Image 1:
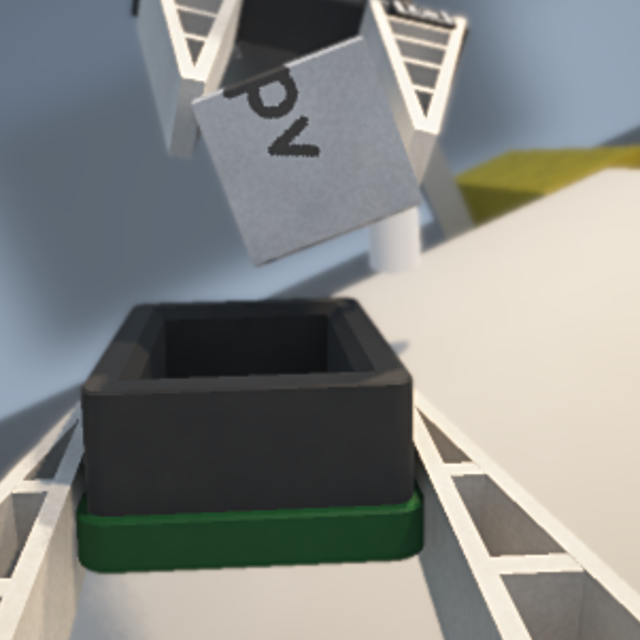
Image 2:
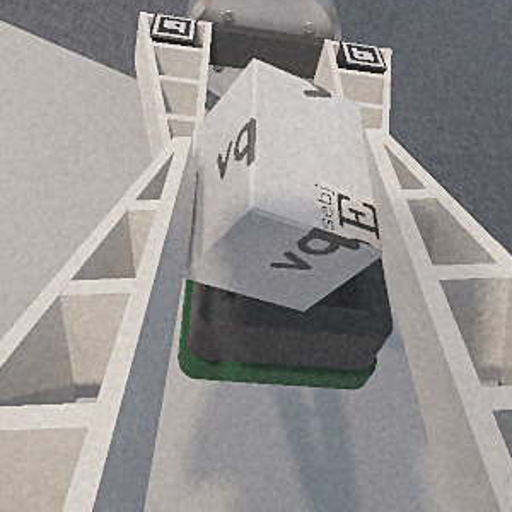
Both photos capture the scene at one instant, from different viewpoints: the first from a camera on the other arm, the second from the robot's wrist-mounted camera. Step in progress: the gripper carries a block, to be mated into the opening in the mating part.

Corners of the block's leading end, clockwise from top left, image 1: [256, 245], [380, 197], [420, 205], [258, 267]
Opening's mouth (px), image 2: [292, 221]
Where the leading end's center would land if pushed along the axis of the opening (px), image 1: [328, 316]
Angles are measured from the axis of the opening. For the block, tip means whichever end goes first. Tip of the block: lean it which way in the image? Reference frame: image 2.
Right
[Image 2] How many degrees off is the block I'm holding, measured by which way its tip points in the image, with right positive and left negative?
-19°
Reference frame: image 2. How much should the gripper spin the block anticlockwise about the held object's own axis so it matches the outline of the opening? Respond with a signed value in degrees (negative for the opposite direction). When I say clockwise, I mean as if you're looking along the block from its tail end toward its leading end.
0
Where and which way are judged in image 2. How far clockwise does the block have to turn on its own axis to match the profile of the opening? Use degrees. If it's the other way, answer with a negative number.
0
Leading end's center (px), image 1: [327, 228]
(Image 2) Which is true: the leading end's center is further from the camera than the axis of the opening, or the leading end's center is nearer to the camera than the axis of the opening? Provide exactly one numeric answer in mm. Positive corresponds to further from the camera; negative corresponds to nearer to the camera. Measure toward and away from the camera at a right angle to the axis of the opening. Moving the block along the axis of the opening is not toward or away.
-14
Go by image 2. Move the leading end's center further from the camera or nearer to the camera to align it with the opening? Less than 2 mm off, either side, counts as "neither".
Further
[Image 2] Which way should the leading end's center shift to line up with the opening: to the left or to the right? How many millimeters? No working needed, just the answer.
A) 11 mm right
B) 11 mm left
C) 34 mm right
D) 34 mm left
A
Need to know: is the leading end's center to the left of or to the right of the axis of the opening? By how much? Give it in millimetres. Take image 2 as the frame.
11 mm left
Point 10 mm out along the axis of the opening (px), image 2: [302, 197]
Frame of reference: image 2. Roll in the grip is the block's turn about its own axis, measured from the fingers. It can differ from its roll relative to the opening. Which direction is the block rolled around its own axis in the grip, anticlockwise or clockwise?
Clockwise
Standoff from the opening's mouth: 16 mm
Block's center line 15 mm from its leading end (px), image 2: [282, 178]
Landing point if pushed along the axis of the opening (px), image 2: [233, 253]
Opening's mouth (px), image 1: [246, 333]
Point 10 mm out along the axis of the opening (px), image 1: [244, 273]
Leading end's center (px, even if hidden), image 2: [245, 213]
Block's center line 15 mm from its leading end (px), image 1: [296, 146]
